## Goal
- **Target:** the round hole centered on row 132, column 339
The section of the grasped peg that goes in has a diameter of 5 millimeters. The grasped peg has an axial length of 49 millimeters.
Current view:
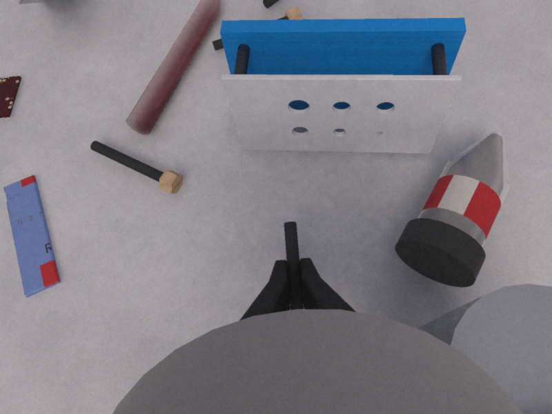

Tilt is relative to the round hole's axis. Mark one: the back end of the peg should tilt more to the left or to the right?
left

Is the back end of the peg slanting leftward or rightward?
It slants rightward.

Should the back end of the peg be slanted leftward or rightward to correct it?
It should be slanted leftward.

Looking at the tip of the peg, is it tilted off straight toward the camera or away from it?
Toward

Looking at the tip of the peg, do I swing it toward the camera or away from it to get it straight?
Away

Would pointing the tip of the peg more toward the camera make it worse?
Yes

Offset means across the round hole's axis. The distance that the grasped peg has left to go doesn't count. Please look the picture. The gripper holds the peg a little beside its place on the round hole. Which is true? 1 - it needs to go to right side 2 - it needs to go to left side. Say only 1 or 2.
1

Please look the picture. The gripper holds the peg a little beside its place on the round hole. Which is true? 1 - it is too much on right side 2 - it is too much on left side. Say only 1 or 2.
2

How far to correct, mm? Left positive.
-18.5 mm
